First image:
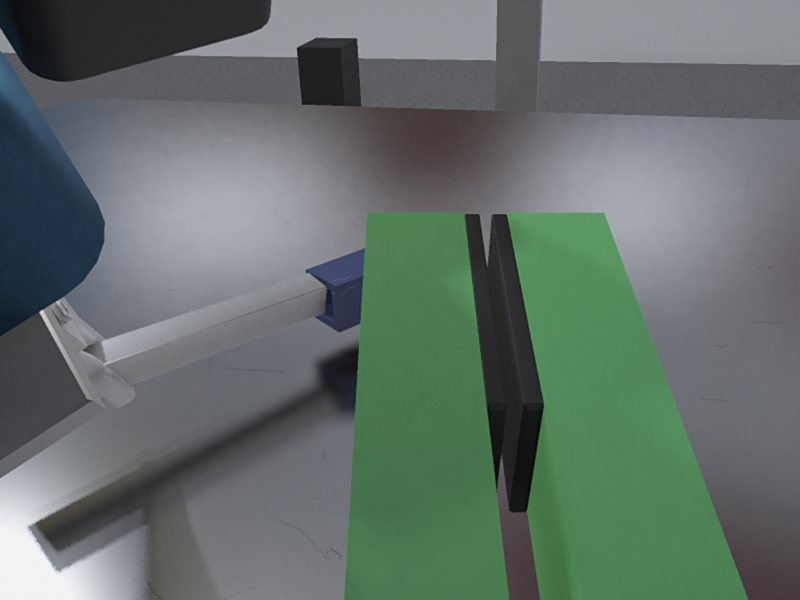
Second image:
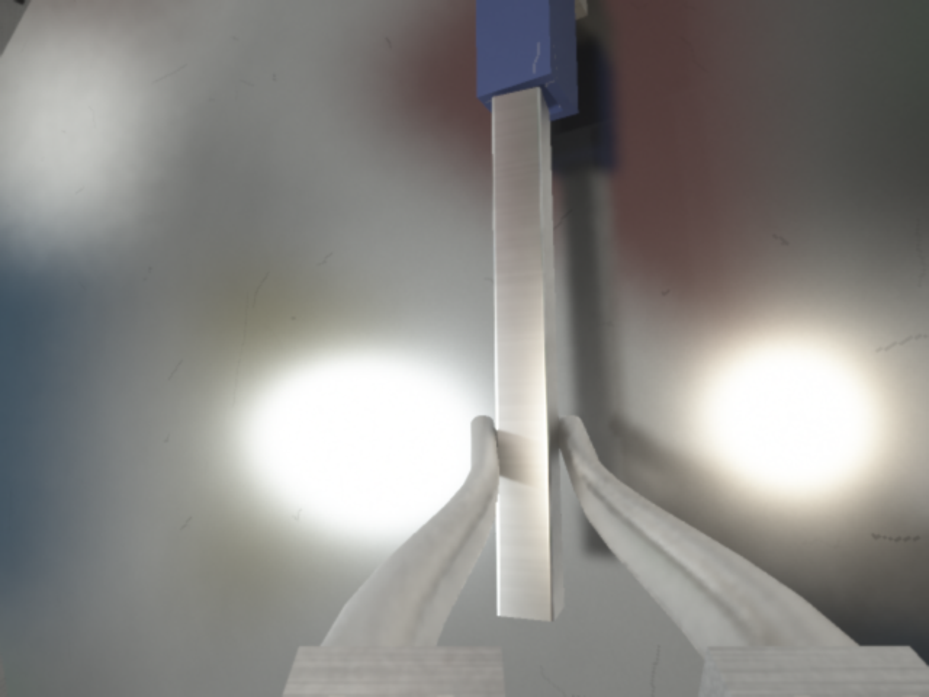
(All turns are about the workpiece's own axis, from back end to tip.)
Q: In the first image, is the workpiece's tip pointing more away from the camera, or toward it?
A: Away

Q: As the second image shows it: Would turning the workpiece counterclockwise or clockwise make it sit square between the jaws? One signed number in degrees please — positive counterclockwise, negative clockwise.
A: -20
